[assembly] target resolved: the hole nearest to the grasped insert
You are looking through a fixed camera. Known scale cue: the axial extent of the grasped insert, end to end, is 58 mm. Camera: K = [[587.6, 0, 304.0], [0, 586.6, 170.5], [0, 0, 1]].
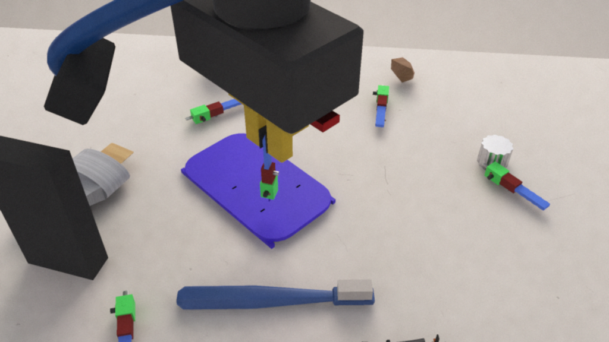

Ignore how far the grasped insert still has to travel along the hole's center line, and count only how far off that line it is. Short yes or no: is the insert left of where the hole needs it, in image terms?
No
